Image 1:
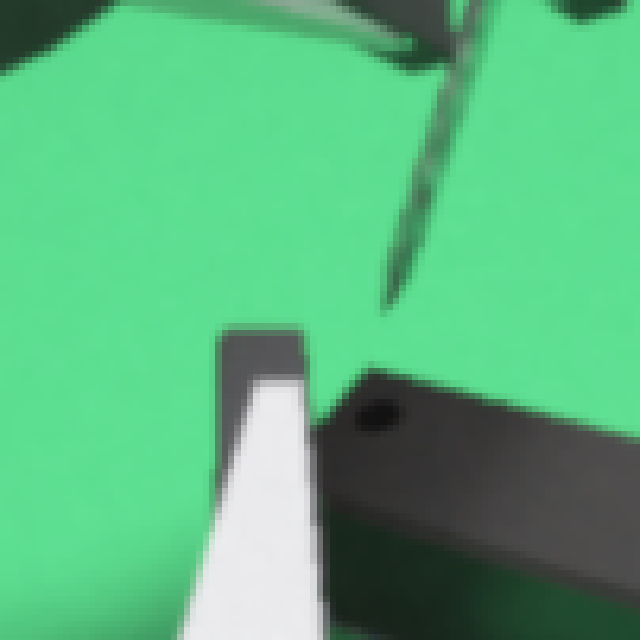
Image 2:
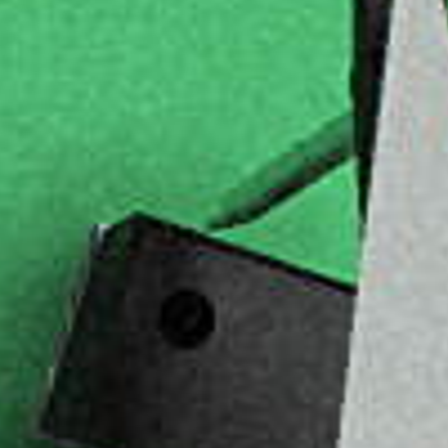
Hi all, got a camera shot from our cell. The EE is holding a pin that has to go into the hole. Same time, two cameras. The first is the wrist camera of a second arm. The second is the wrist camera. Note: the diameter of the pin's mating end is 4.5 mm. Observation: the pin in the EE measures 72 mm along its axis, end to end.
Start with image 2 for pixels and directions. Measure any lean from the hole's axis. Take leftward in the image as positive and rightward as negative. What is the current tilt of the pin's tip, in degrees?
23°

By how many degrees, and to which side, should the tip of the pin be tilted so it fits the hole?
23° to the right

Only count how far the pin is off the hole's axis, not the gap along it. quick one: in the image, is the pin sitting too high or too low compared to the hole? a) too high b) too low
a

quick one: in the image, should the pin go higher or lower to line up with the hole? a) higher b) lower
b

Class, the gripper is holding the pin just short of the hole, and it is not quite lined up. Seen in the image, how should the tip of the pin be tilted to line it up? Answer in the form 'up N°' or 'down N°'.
up 18°

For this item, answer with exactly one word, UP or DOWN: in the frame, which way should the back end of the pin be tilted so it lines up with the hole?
DOWN

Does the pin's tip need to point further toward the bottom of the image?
No
